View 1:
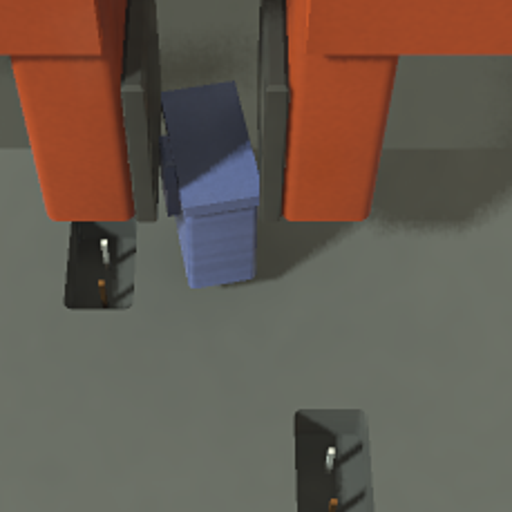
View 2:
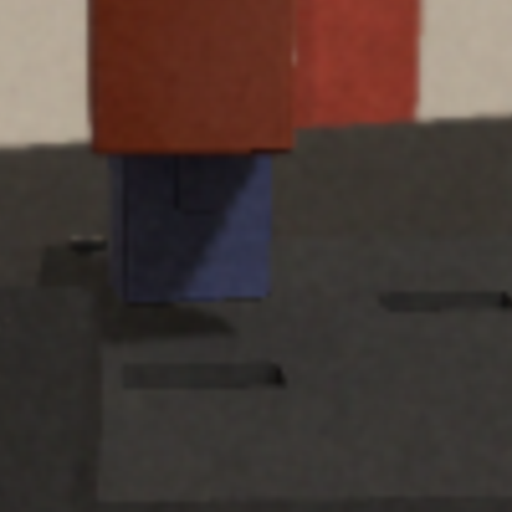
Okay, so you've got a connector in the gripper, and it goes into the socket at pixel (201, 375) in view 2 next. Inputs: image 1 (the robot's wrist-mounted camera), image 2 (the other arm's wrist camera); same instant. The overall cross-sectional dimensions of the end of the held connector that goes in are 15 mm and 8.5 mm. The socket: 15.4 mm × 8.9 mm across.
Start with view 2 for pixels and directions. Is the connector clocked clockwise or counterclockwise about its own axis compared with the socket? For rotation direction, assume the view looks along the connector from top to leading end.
Counterclockwise
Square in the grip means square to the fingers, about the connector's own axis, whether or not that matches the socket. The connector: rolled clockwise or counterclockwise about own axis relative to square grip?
Counterclockwise
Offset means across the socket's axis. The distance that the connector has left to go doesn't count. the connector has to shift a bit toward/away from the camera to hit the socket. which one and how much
toward, 14 mm
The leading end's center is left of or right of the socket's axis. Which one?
Left
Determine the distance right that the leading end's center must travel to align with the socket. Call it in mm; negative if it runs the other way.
1
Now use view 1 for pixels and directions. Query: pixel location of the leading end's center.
(212, 234)
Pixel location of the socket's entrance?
(101, 256)
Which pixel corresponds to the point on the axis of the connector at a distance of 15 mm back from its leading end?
(210, 167)
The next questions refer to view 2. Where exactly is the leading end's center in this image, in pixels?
(189, 293)
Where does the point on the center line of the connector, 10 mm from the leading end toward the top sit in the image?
(189, 195)
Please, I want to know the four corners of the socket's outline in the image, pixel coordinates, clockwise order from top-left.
(120, 363), (278, 361), (287, 387), (120, 389)
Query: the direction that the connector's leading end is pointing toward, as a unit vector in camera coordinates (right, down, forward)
[0.00, 0.96, 0.29]
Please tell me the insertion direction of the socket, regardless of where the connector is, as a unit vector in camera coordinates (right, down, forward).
[0.00, 0.96, 0.29]
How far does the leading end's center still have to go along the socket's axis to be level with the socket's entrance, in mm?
5 mm
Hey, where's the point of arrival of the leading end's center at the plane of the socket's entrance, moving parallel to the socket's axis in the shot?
(189, 336)
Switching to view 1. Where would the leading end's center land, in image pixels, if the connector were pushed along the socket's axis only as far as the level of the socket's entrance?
(212, 252)
